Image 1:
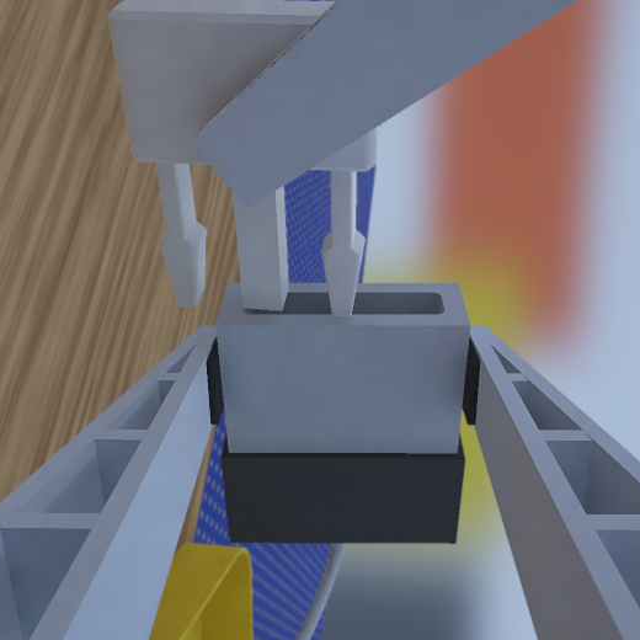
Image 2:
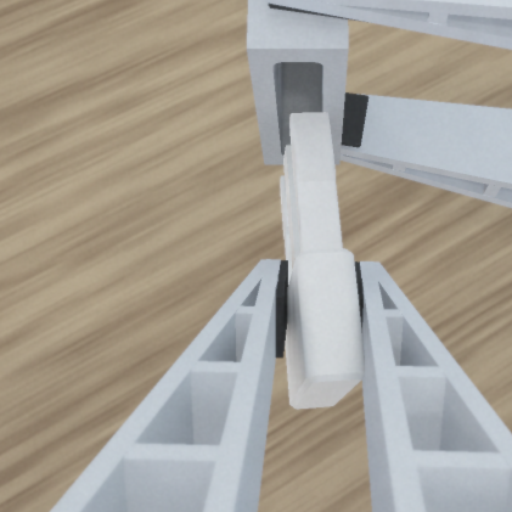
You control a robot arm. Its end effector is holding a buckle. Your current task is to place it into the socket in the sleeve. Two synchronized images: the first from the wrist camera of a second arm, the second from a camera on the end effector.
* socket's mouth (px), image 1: (343, 303)
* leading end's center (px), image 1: (266, 300)
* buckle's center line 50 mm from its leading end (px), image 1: (247, 24)
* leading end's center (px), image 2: (301, 150)
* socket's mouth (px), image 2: (300, 115)
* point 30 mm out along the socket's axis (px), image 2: (298, 260)
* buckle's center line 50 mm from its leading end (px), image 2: (323, 382)
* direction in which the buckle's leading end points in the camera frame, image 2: [-0.08, -0.95, 0.30]
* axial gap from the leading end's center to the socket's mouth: 0.6 mm
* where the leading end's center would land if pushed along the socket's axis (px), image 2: (301, 147)
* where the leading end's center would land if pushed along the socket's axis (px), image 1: (266, 303)
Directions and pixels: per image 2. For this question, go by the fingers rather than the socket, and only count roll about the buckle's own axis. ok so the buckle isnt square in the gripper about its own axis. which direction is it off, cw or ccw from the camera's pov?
cw
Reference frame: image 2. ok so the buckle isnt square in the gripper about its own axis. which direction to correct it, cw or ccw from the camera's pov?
ccw
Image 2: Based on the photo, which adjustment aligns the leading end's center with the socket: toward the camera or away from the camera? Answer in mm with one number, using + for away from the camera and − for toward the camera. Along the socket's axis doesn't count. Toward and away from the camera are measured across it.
-14.6
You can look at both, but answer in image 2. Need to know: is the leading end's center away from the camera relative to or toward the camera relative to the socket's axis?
away
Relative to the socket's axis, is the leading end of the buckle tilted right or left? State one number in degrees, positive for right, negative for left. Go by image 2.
-5
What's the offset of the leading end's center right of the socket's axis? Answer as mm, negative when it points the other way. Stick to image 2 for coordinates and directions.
0.4
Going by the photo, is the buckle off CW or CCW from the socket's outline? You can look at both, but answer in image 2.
It's off 6° CW.
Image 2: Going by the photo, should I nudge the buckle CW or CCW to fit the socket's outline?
Nudge it 6° CCW.
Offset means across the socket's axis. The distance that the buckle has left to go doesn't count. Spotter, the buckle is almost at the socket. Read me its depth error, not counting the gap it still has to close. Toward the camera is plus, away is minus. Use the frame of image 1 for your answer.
-0.7 mm
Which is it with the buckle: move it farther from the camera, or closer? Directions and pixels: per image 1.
Move it closer to the camera, 0.7 mm.
